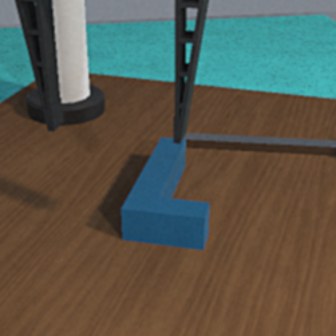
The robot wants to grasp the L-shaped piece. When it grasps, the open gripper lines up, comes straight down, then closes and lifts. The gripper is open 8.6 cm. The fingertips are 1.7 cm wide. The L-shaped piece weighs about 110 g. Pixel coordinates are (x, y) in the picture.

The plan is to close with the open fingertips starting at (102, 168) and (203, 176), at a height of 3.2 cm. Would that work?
No.
